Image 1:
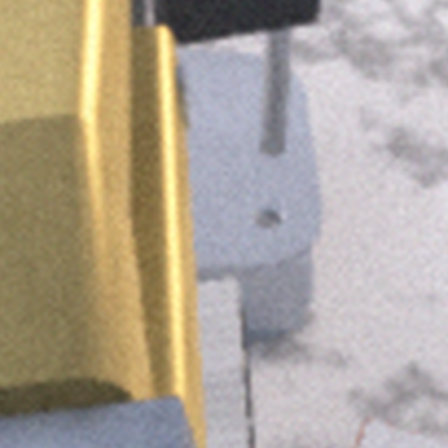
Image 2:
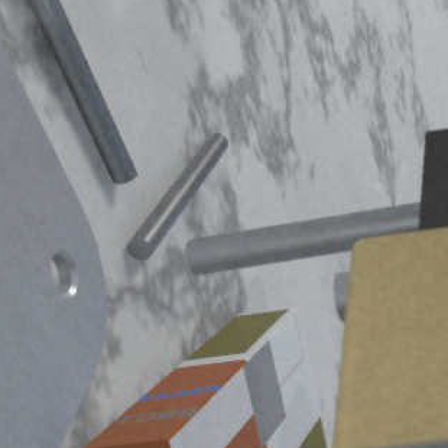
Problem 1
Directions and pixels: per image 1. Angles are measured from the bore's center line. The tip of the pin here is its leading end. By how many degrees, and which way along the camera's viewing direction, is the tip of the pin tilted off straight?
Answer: 2° toward the camera
